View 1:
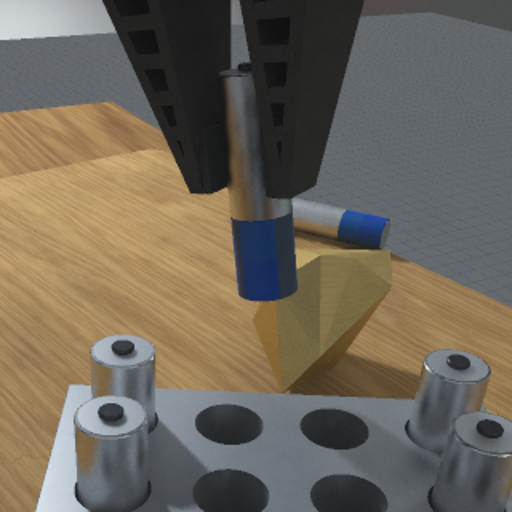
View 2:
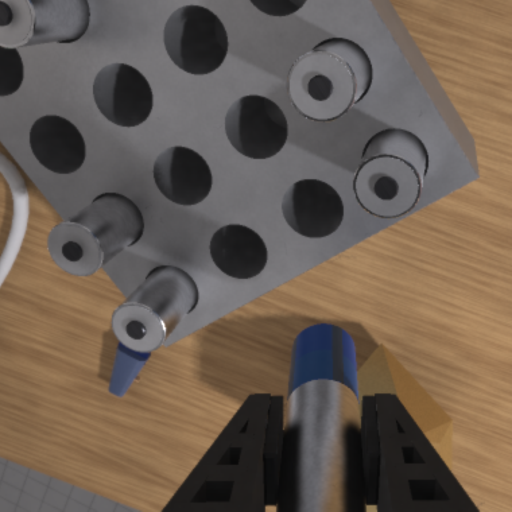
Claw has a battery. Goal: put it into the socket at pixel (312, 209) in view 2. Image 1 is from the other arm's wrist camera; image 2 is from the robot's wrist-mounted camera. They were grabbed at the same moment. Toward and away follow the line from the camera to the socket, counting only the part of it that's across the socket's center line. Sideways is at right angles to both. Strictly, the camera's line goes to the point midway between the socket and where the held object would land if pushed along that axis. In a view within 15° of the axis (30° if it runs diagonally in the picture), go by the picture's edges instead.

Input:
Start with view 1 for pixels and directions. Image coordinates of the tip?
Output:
x=268, y=291
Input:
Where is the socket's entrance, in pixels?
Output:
x=229, y=423
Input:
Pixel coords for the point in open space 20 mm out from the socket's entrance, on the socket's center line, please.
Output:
x=235, y=349
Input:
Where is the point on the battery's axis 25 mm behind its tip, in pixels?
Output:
x=259, y=187
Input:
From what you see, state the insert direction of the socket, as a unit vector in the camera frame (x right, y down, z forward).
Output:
[-0.04, 0.82, 0.57]
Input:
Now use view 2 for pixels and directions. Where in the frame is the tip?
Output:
x=323, y=349
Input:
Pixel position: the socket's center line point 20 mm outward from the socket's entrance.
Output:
x=291, y=242
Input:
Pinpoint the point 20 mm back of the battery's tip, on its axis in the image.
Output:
x=322, y=411
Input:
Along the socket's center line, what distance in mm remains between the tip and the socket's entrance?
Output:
21.6 mm
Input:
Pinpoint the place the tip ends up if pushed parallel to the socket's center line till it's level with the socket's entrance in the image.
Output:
x=340, y=300
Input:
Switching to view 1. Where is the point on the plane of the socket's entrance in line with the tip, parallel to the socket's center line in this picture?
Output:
x=260, y=367
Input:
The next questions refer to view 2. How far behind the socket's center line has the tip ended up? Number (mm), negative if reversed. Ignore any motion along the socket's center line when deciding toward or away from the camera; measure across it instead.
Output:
20.8
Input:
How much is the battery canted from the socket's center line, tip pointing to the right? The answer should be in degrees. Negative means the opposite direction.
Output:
-11
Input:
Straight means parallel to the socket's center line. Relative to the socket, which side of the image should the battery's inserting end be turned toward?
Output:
Right
